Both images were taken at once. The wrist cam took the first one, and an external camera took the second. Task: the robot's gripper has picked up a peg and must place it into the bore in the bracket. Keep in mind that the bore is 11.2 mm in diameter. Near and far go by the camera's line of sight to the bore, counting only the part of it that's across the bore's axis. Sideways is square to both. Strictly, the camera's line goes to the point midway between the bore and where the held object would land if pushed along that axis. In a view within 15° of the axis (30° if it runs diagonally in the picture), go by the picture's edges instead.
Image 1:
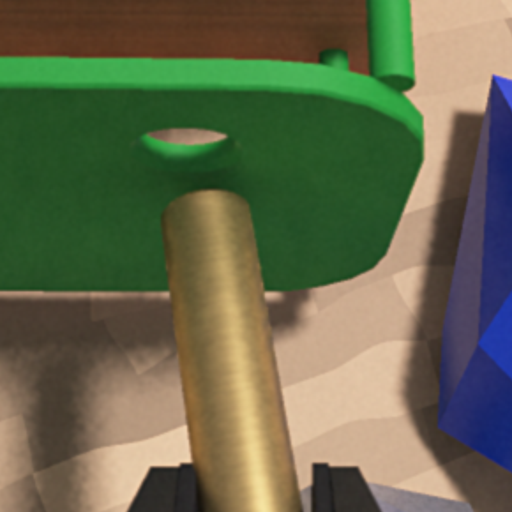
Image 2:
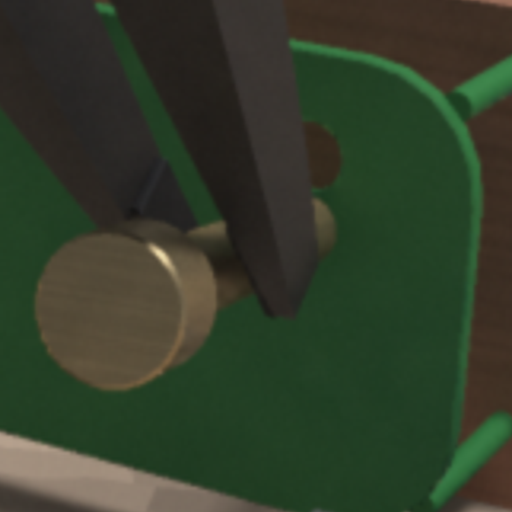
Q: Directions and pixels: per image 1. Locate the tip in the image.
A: [204, 210]

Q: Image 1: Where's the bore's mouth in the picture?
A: [186, 151]

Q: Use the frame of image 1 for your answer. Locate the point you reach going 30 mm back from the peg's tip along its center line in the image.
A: [240, 448]

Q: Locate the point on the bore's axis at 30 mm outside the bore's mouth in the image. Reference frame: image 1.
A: [180, 415]

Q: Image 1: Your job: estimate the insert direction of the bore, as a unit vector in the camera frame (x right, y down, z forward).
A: [0.00, -0.91, 0.41]

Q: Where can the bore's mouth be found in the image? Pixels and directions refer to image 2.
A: [305, 158]

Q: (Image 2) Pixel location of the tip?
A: [302, 230]

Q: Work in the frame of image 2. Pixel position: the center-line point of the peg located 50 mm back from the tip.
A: [199, 272]

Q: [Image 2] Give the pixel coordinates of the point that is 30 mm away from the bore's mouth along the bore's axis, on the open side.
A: [214, 209]

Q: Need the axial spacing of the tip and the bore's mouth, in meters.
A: 0.0035 m

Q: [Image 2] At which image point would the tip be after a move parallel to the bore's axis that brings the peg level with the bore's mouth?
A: [312, 224]

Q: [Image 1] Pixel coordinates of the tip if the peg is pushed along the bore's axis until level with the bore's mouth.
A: [204, 183]

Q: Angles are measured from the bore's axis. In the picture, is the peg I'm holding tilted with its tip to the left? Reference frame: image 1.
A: Yes

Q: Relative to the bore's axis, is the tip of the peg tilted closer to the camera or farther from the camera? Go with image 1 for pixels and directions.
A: Farther

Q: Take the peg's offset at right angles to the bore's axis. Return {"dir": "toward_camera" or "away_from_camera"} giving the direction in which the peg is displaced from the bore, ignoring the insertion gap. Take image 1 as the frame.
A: {"dir": "away_from_camera"}
